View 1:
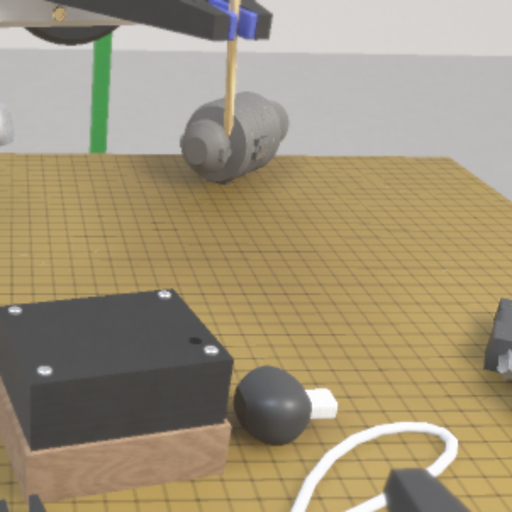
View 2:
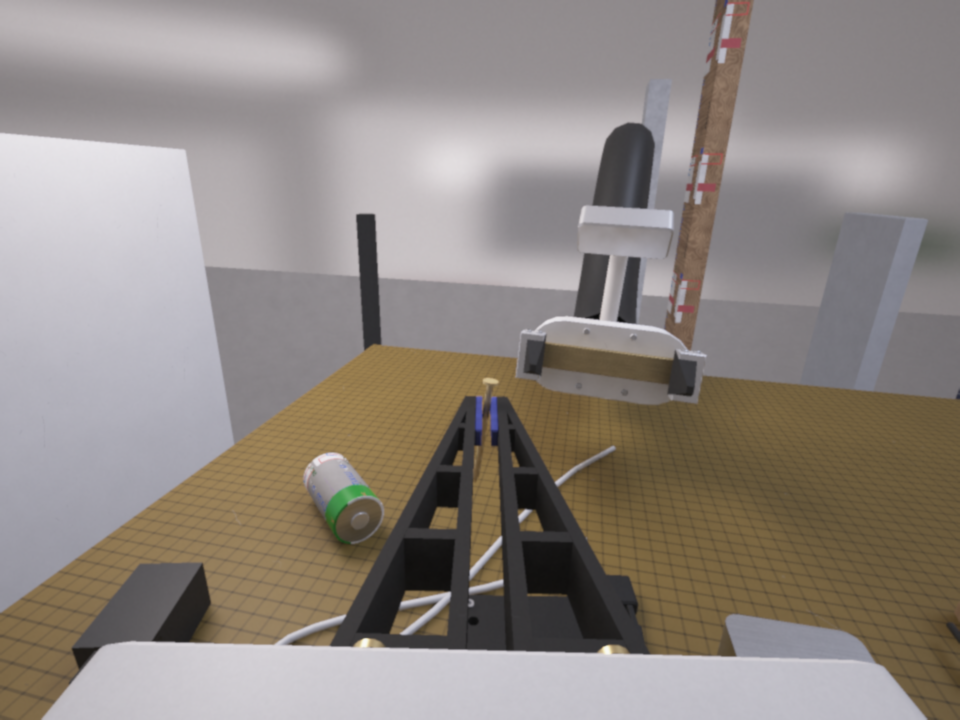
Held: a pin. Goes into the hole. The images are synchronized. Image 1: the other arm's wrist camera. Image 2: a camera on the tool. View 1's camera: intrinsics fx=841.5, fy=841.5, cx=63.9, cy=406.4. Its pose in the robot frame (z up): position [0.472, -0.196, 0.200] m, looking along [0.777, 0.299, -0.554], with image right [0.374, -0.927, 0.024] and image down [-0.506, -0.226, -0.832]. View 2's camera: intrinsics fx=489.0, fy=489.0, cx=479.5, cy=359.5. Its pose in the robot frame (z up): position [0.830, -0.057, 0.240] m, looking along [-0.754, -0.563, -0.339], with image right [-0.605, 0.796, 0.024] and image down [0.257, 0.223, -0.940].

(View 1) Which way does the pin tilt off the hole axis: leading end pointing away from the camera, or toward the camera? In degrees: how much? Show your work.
If it were straight, the pin would be seen about 75° from end-on
It's seen about 69° from end-on
Its back end leans 75 - 69 = 6° toward the camera, so its leading end points away from the camera
=> Away, 6°

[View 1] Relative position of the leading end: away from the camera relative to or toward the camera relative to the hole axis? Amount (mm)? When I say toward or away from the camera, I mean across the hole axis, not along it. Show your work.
View 1: leading end at (227, 138), hole at (195, 340)
View 2: leading end at (475, 482), hole at (473, 620)
Let g be the gap along the axis, d the offset away from view 1's camera, and s the offset to the right in view 1
s ≈ 1.9 mm
In view 1 it looks 55.7 mm out along the axis: 0.88 g + 0.48 d = 55.7
In view 2 it looks 45.6 mm out along the axis: 0.67 g - 0.67 d + 0.32 s = 45.6
Solving: g = 64.7 mm, d = -2.5 mm
=> Toward, 2.5 mm

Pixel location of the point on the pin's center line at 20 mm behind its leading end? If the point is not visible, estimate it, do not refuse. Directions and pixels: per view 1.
(231, 63)

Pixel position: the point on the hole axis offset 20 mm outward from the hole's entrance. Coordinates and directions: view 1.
(202, 283)

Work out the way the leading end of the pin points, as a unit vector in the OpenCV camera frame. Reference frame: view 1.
[0.07, 0.78, 0.62]

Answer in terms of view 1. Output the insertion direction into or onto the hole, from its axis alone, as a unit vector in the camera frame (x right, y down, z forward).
[-0.02, 0.83, 0.55]

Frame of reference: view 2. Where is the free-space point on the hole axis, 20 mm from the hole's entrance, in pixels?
(474, 583)

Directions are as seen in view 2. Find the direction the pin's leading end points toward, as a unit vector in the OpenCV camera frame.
[-0.14, 0.95, 0.28]

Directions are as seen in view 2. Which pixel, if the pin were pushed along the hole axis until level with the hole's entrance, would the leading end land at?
(471, 614)

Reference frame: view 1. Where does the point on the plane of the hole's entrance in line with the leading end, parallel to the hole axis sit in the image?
(200, 345)

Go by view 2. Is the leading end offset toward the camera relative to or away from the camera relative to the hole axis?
Away

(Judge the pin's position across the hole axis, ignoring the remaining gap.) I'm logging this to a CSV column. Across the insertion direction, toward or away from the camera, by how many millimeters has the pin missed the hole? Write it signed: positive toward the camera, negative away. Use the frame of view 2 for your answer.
-3.0
